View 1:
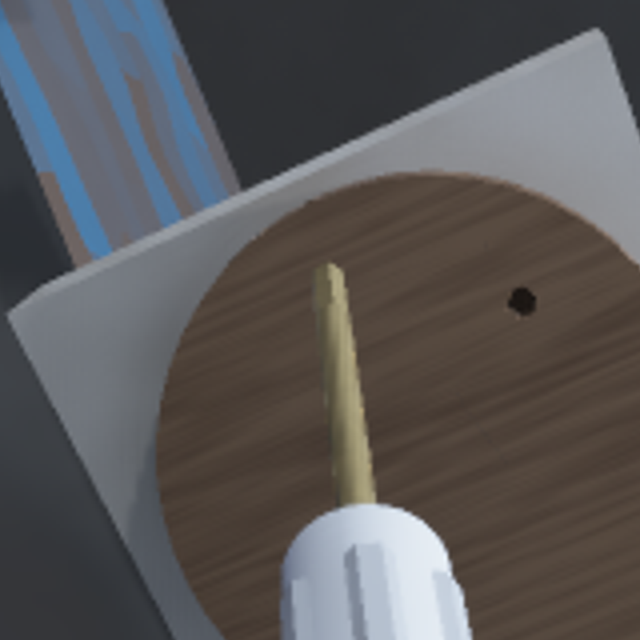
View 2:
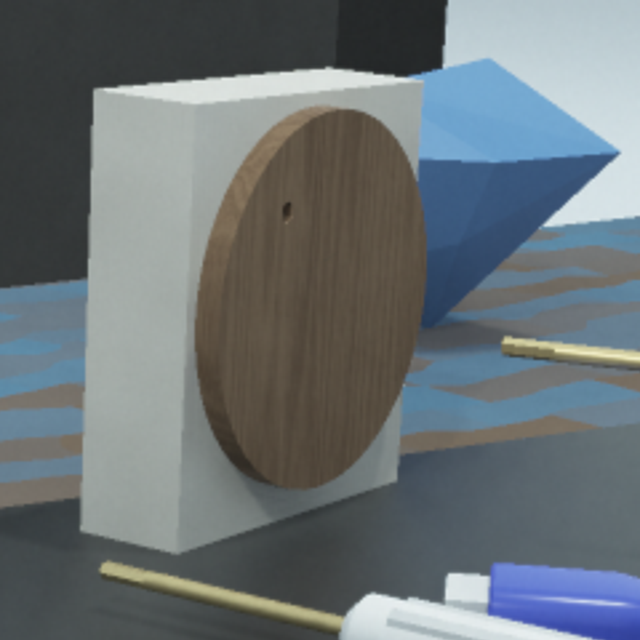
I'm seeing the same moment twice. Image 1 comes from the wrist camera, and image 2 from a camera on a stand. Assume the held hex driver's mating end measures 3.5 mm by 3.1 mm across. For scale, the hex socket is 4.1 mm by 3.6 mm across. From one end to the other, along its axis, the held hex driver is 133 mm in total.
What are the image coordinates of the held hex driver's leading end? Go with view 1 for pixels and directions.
(327, 277)

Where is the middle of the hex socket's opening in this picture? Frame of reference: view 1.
(521, 302)

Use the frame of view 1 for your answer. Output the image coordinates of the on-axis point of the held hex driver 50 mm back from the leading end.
(360, 532)

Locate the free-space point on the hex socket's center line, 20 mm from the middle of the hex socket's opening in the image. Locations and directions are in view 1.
(523, 330)

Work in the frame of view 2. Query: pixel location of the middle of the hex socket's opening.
(287, 212)

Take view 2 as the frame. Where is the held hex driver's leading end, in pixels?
(502, 346)

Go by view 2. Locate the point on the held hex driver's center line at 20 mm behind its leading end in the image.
(609, 358)

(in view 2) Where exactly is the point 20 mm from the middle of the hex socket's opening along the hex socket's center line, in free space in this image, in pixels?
(372, 225)

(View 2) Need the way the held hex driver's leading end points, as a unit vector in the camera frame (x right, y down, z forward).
[-0.97, -0.13, 0.22]

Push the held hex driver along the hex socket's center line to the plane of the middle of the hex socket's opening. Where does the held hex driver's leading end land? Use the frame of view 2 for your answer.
(227, 296)

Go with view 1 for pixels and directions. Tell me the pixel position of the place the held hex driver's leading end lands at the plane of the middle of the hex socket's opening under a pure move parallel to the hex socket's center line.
(362, 200)

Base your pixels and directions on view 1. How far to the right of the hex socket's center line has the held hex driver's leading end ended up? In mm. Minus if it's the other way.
-21.3

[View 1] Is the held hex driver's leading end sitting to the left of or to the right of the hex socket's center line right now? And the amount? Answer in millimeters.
Left, 21.3 mm

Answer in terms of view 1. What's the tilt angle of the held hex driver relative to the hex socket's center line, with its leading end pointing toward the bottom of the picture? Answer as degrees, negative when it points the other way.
-15

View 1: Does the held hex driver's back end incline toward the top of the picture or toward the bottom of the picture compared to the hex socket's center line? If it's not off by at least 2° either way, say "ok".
Down

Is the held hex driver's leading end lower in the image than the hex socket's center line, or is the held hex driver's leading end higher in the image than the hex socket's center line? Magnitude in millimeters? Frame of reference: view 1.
Higher, 12.9 mm

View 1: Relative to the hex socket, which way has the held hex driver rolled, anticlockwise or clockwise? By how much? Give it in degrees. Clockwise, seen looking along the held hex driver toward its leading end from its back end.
Can't tell exactly from this view: probably between 22° clockwise and 14° anticlockwise. I'd look again from closer, or from another side.

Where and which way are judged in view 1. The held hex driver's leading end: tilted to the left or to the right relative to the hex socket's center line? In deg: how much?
Left, 7°

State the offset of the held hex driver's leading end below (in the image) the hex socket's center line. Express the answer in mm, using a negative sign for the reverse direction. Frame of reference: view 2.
18.3

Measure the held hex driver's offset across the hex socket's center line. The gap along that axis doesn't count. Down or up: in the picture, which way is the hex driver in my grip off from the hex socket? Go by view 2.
down
